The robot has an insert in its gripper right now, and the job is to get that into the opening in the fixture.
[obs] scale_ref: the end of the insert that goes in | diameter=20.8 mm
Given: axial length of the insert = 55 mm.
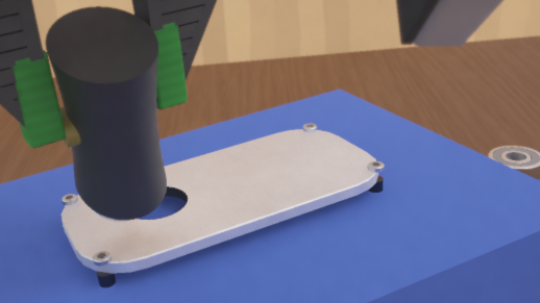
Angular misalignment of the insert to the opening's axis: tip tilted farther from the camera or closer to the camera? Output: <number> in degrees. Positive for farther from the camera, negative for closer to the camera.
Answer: 19
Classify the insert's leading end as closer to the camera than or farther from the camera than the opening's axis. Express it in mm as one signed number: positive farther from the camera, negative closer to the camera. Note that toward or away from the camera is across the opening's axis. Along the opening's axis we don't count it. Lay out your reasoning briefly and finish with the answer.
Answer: Tip at (122, 196), opening at (155, 202)
Gap along the axis ≈ 12.1 mm
Pushed straight in, it lands at (129, 230)
Its miss has a component of 22.3 px closer to the camera
Scale that way ≈ 1.57 px/mm
Offset = 22.3 / 1.57 = 14.2 mm
Answer: -14.2
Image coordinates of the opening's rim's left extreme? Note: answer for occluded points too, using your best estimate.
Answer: (122, 208)
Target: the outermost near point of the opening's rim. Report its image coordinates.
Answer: (159, 218)
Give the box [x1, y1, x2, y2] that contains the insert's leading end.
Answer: [90, 173, 155, 221]
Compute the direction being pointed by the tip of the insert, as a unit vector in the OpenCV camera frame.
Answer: [0.00, 0.70, 0.71]
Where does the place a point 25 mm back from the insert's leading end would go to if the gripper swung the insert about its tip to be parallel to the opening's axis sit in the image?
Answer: (108, 120)
